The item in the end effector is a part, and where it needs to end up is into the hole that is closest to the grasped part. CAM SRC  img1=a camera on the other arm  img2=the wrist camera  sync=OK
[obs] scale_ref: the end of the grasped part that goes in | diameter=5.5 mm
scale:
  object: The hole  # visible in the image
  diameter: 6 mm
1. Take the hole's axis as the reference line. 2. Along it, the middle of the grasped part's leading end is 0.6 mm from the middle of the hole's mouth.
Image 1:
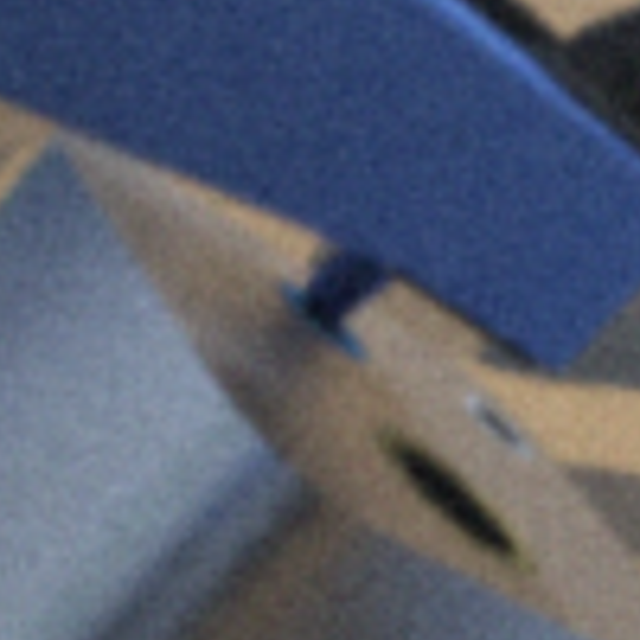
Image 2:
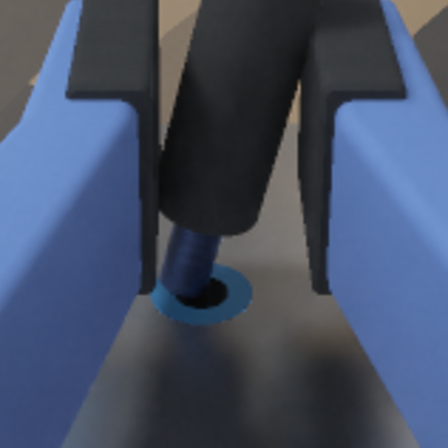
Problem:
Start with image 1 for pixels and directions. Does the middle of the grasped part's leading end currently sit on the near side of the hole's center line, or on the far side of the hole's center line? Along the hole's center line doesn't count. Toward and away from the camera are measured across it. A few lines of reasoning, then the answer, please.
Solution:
Image 1: tip at (318, 303), hole at (323, 321)
Image 2: tip at (181, 287), hole at (201, 292)
Let g be the gap along the axis, d the offset away from image 1's camera, and s the offset to the right in image 1
s ≈ -1.4 mm
In image 1 it looks 0.9 mm out along the axis: 0.98 g + 0.2 d = 0.9
In image 2 it looks -2.2 mm across the axis (right is positive): -0.7 d + 0.72 s = -2.2
Solving: g = 0.6 mm, d = 1.7 mm
So: Far side

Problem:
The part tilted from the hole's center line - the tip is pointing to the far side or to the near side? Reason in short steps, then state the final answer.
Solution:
If it were straight, the part would be seen about 79° from end-on
It's seen about 70° from end-on
Its tail end leans 79 - 70 = 9° to the near side, so its tip points to the far side
So: Far side

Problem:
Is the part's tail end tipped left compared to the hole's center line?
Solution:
No
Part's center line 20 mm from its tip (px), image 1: (482, 179)
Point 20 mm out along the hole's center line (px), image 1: (465, 162)
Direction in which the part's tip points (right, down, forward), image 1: [-0.80, 0.55, 0.23]
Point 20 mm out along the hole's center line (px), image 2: (199, 134)
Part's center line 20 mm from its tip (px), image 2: (225, 132)
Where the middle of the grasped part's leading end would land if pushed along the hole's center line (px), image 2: (181, 291)
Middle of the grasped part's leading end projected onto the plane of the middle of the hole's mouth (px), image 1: (314, 308)
